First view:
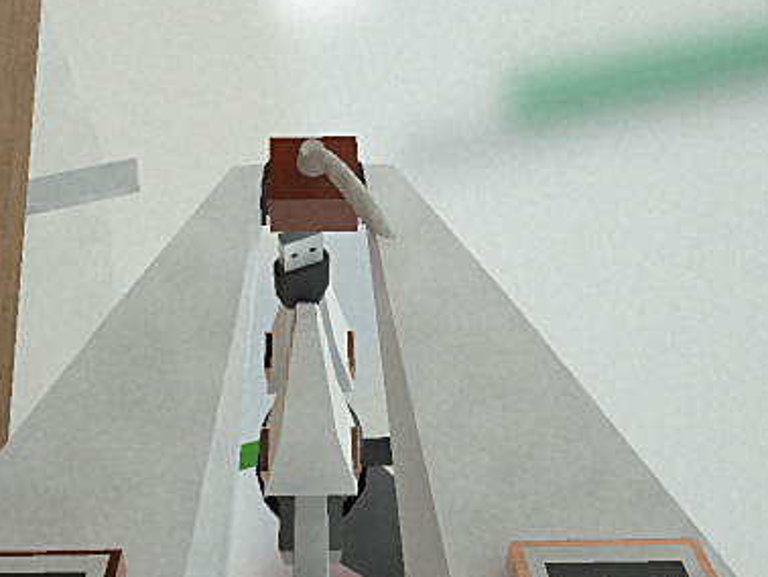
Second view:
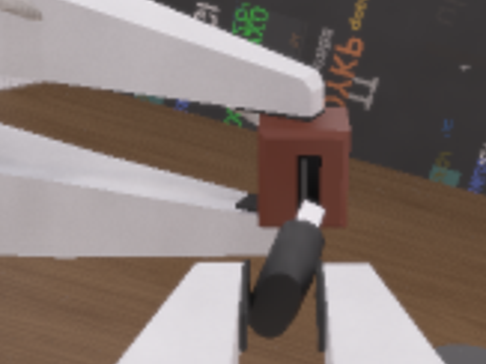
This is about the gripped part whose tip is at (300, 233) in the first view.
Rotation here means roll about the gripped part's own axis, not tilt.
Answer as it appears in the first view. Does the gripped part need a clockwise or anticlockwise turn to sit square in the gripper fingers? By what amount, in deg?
clockwise, 21.0°

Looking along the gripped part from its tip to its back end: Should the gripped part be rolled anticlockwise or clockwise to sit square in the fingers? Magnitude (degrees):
clockwise, 21.0°

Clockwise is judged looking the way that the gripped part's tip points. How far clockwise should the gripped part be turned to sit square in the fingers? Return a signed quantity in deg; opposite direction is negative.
-21.0

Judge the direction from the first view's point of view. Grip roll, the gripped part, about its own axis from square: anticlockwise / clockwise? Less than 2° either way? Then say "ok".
anticlockwise
